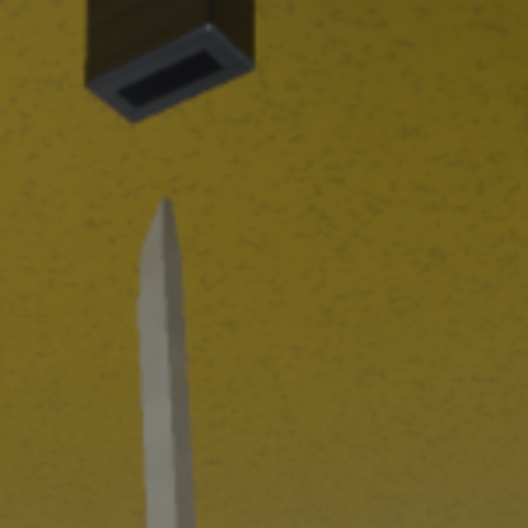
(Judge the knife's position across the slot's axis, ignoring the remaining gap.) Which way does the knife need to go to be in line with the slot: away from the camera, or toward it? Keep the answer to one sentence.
It needs to go toward the camera.
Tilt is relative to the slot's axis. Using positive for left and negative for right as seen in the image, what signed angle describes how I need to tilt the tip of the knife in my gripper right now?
-3°
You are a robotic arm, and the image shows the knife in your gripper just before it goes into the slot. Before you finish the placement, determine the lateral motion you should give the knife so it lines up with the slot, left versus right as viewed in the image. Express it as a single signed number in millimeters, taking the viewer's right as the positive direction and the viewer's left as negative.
+1.3 mm
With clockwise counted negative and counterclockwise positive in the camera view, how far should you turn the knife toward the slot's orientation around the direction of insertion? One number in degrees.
-38°
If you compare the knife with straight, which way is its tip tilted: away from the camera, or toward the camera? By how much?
Away from the camera, 6 degrees
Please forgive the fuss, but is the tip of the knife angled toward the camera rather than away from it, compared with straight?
No
